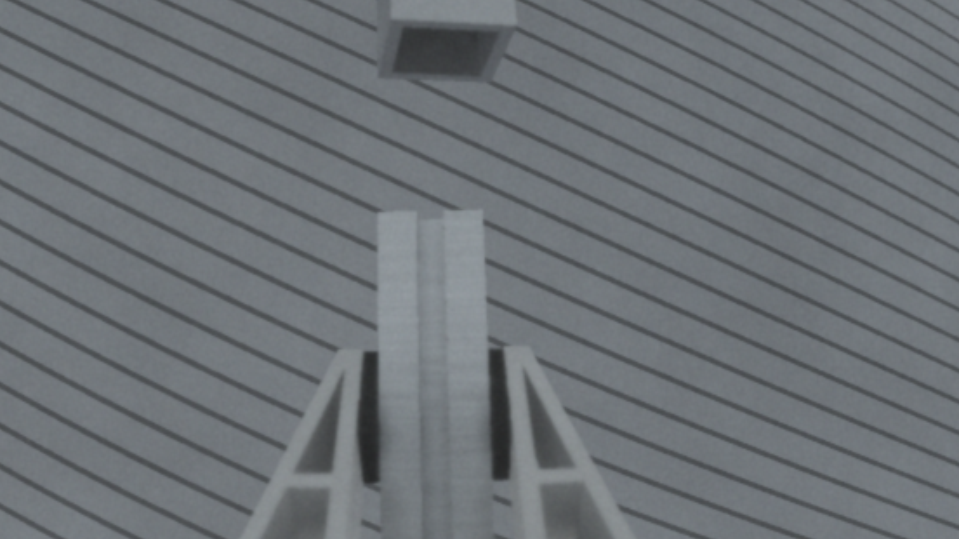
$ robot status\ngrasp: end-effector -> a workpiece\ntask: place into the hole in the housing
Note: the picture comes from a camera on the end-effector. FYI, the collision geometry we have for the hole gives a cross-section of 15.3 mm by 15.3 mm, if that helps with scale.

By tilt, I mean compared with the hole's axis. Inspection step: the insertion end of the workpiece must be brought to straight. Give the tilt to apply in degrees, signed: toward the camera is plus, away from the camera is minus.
-2°

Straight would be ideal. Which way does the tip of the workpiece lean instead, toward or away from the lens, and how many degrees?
Toward the lens, 2°

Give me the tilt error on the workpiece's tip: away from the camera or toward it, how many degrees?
Toward the camera, 2°

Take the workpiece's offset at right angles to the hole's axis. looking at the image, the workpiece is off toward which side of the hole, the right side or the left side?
the left side
